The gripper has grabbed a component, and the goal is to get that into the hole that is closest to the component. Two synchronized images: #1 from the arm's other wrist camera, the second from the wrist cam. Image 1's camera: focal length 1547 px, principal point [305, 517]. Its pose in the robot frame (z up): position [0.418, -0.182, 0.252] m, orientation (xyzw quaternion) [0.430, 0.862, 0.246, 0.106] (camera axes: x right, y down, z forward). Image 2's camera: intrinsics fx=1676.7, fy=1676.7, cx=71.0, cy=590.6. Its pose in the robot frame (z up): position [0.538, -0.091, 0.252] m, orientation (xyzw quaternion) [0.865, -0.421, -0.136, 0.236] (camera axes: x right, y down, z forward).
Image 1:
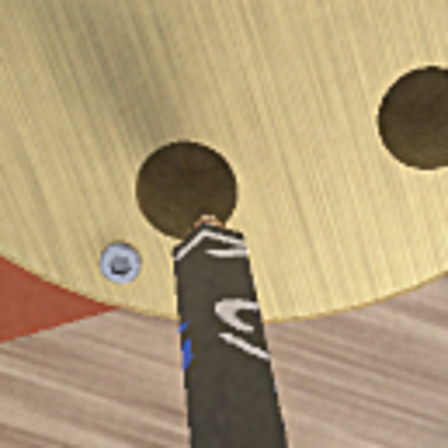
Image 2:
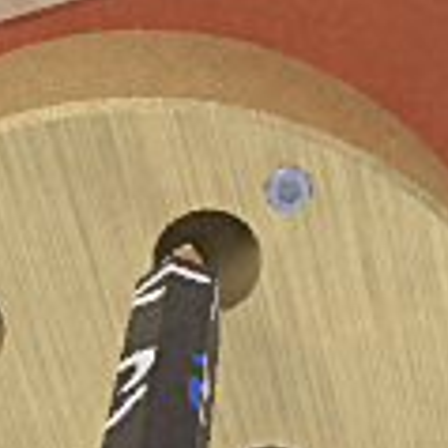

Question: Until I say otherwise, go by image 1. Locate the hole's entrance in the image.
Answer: [186, 191]

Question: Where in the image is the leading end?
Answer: [205, 218]

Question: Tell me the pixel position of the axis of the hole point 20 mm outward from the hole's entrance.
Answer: [181, 243]

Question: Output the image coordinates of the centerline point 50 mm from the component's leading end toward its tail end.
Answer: [228, 369]

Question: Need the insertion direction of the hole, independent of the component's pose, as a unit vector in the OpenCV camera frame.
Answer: [-0.03, -0.52, 0.86]

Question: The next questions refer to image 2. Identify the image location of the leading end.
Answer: [187, 247]

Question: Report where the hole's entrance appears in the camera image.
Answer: [206, 262]

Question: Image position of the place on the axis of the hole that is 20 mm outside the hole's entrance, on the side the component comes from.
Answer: [212, 322]

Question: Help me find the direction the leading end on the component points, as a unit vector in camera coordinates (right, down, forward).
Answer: [0.11, -0.53, 0.84]

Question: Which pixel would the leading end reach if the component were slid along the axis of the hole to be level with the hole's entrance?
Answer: [187, 240]

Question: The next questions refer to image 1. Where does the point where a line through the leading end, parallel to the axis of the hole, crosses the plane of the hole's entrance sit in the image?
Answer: [206, 211]

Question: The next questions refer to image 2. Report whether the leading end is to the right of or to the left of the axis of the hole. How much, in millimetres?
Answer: Left, 2.3 mm

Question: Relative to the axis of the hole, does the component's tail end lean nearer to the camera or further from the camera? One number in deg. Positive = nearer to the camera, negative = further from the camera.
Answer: 0

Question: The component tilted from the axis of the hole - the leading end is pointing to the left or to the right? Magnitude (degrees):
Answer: Right, 4°

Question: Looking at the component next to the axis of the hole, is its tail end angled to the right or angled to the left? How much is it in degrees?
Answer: Left, 4°

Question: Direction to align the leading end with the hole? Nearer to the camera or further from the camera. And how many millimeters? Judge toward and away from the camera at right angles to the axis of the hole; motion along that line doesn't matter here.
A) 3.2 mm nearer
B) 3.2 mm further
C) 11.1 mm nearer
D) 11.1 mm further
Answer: B

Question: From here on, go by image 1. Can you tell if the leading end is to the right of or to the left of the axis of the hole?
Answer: Right
